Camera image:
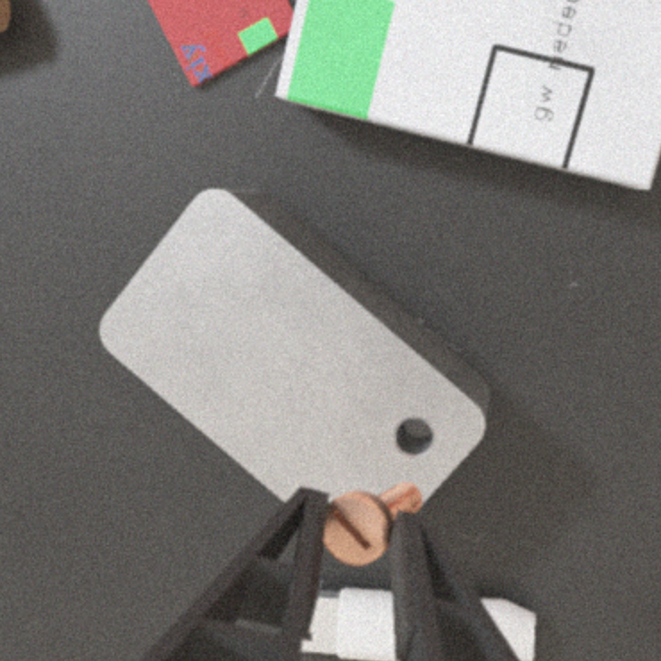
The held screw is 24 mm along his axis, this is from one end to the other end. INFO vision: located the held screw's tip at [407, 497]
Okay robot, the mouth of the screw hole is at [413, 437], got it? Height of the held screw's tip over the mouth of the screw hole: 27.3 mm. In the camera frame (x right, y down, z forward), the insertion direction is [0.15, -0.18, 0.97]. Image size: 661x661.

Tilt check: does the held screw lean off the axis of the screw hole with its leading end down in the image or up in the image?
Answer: down
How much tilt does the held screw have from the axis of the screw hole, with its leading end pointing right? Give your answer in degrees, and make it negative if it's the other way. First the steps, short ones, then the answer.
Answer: Leading end at [407, 497]
20 mm back along its center line: [362, 524]
If it were straight, that would be at [392, 539]
The difference has a component of 31.0 px left
At about 7.44 px/mm, that's 31.0 / 7.44 = 4.2 mm
Its back end leans asin(4.2 / 20) = 12° that way, so its leading end points right
Final answer: +12
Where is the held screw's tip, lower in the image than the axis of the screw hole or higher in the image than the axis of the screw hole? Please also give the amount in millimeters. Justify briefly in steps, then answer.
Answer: Leading end at [407, 497], screw hole at [413, 437]
Gap along the axis ≈ 27.3 mm
Pushed straight in, it lands at [422, 455]
Its miss has a component of 17.1 px down in the image
Scale that way ≈ 5.56 px/mm
Offset = 17.1 / 5.56 = 3.1 mm
Final answer: lower, 3.1 mm
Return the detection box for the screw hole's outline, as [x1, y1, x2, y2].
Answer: [395, 419, 432, 455]
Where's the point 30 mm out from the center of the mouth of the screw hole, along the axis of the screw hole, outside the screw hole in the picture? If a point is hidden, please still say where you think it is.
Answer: [395, 482]
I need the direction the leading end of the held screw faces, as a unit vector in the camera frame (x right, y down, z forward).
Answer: [0.35, -0.08, 0.93]
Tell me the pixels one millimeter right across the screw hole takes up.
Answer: 5.7
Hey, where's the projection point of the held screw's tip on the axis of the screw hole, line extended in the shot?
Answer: [397, 477]
